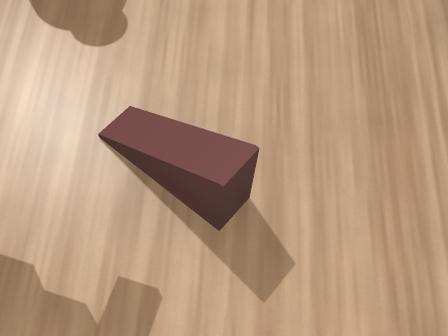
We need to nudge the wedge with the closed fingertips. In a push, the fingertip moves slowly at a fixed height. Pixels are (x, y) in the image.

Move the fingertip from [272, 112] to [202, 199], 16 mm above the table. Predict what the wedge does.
It slides, and turns clockwise by about 40° (seen from above).
